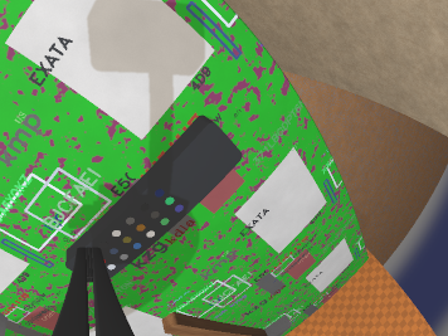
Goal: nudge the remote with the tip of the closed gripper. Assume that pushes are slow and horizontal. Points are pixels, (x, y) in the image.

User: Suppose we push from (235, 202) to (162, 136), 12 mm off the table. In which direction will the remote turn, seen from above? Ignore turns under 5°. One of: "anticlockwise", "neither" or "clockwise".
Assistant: anticlockwise
